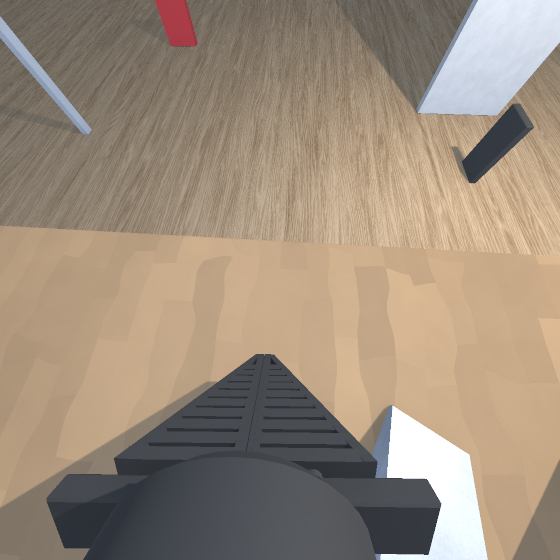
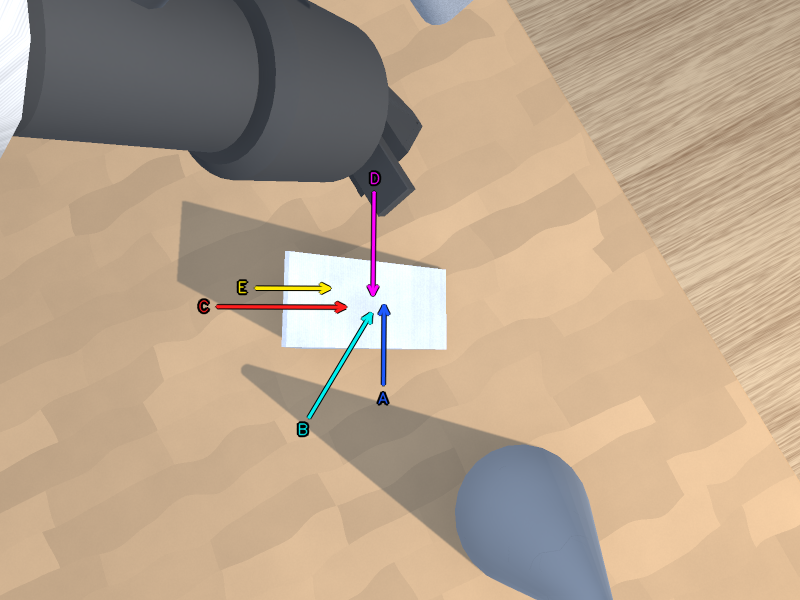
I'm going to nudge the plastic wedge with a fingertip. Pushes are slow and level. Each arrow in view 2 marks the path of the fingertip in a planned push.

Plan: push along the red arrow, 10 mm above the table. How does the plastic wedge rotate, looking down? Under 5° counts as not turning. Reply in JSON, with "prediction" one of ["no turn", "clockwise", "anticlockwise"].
{"prediction": "no turn"}
